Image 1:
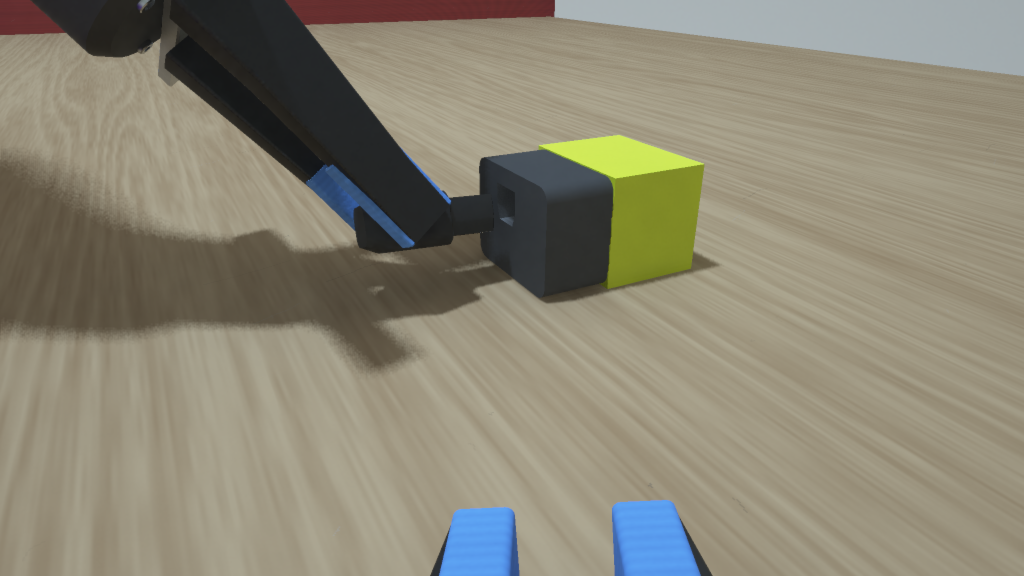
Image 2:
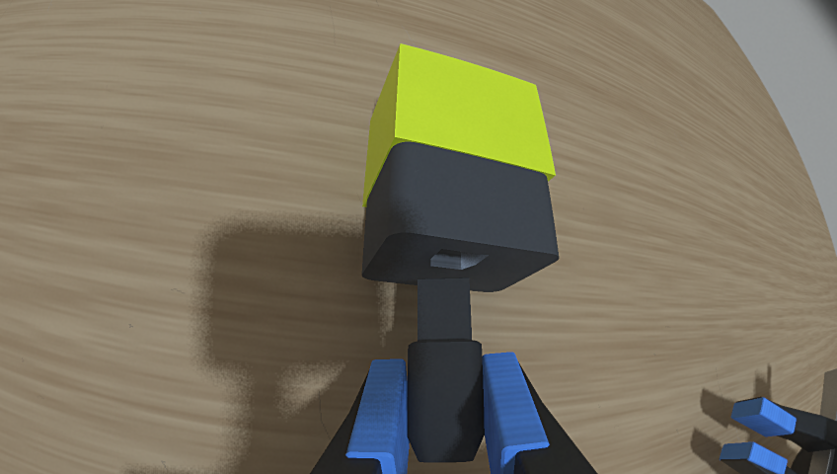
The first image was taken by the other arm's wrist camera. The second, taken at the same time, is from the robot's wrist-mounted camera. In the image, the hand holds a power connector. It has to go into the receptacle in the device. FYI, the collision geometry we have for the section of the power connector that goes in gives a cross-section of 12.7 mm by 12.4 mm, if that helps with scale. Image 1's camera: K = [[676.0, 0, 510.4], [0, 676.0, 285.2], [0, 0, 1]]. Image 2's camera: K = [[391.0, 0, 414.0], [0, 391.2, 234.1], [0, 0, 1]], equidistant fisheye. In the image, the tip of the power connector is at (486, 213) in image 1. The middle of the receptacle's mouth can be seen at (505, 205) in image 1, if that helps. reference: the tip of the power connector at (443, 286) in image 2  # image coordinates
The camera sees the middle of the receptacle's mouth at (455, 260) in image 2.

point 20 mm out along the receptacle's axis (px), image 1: (452, 214)
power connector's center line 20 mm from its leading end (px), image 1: (431, 219)
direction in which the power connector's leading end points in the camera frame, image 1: [0.88, -0.15, 0.44]
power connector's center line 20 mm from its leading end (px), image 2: (445, 362)
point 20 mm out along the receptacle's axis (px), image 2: (457, 336)
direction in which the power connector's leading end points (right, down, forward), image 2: [0.01, -0.89, 0.46]
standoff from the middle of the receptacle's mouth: 0.0065 m
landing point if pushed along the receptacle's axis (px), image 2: (443, 262)
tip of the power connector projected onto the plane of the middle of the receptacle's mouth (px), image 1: (502, 210)
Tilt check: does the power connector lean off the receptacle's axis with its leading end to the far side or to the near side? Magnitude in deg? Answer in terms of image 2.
3° to the far side
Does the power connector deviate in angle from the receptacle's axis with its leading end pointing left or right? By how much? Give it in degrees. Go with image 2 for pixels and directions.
1° left
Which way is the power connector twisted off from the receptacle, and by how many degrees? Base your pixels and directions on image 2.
Counterclockwise, 23°
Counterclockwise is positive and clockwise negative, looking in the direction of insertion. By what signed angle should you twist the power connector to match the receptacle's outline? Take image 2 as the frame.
-23°
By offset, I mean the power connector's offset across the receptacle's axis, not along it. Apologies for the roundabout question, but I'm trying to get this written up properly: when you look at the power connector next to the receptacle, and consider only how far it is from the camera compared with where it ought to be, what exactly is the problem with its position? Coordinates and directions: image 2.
It's too far from the camera
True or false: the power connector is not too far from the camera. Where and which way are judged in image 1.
False
